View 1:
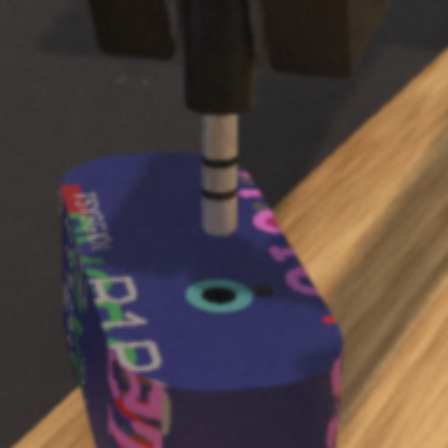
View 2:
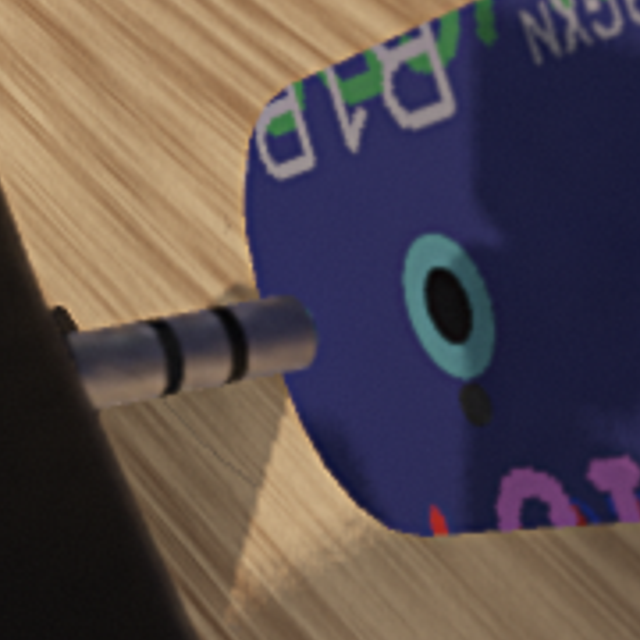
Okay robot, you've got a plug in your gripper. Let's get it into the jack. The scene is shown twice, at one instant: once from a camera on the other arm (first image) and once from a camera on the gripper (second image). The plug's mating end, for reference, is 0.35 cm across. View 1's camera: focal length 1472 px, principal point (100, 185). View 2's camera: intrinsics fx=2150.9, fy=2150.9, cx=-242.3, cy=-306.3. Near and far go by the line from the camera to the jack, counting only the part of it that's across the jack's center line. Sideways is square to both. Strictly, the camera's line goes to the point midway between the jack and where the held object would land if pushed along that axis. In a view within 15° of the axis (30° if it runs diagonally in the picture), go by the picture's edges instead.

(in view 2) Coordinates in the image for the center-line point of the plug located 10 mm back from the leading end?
(122, 363)
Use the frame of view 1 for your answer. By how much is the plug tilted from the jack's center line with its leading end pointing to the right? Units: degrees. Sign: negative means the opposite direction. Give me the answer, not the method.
2
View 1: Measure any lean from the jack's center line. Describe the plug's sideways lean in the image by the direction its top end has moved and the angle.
Left, 2°
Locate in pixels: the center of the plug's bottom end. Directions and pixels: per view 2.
(303, 329)
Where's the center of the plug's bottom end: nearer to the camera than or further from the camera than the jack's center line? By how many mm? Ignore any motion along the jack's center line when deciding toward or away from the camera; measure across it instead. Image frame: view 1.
Nearer, 1 mm
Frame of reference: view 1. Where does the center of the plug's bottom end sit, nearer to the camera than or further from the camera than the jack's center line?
Nearer
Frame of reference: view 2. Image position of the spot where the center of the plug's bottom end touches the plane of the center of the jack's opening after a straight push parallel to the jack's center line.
(439, 299)
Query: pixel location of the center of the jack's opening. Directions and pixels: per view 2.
(448, 305)
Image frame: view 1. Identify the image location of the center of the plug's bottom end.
(219, 231)
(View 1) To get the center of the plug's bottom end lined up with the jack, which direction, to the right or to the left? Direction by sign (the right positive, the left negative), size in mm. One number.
0
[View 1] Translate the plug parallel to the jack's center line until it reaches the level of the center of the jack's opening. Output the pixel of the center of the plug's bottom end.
(216, 298)
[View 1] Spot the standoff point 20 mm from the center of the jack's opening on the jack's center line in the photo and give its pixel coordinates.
(225, 120)
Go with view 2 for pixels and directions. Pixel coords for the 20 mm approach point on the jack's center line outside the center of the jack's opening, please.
(89, 385)
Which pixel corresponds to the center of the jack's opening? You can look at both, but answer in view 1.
(219, 295)
